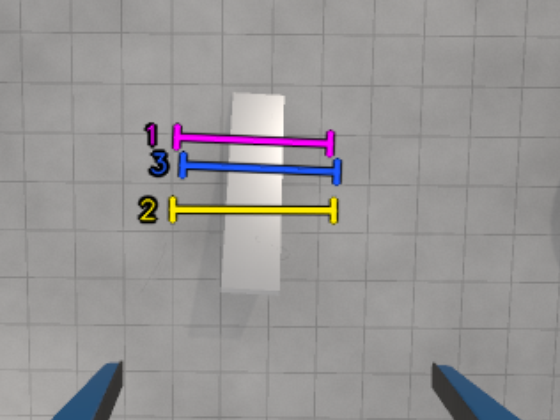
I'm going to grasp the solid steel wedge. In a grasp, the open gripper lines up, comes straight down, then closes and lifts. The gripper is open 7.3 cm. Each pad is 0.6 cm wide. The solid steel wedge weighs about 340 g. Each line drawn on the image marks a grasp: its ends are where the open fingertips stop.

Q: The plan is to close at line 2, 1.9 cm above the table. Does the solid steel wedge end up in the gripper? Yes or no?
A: Yes
